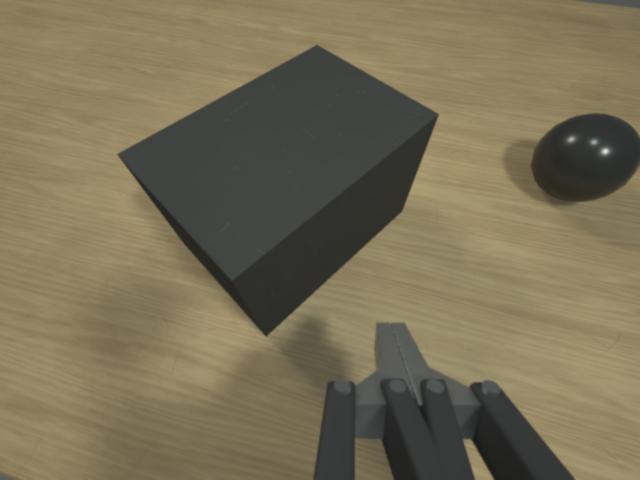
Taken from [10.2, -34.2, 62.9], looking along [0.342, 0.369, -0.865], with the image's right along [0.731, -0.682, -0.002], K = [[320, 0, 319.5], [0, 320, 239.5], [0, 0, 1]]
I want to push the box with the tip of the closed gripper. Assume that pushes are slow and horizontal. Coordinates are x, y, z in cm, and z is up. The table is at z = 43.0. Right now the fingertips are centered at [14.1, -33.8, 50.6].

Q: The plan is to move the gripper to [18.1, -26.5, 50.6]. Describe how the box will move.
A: It slides, and turns counterclockwise by about 10° (seen from above).
